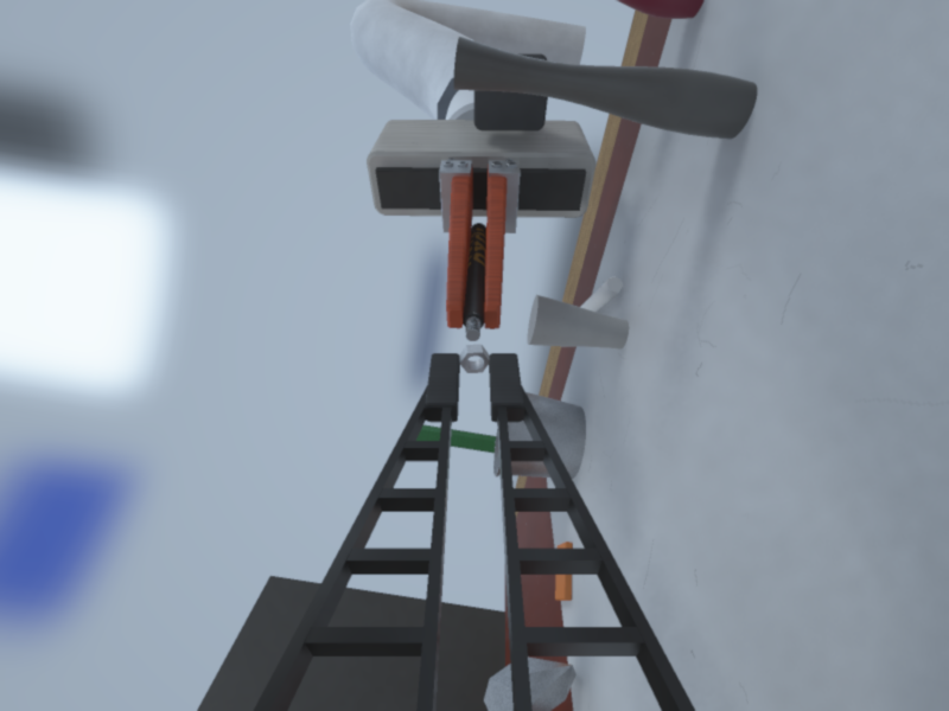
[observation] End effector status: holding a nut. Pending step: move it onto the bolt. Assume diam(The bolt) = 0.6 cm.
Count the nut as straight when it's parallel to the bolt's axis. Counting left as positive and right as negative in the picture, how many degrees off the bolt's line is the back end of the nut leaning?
-7°
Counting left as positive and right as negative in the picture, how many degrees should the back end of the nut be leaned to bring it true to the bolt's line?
7°
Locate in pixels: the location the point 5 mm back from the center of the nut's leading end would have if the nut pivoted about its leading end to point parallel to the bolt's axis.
[473, 362]
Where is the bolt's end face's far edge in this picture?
[472, 341]
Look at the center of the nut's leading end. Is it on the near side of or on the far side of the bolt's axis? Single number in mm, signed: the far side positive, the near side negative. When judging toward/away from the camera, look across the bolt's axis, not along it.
0.1
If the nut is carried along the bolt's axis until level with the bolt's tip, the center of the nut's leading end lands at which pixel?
[474, 336]
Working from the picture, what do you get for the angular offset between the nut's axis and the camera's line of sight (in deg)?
39
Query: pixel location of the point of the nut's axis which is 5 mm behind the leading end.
[475, 362]
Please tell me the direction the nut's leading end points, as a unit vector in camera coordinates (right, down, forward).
[-0.09, -0.63, 0.78]
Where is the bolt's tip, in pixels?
[472, 335]
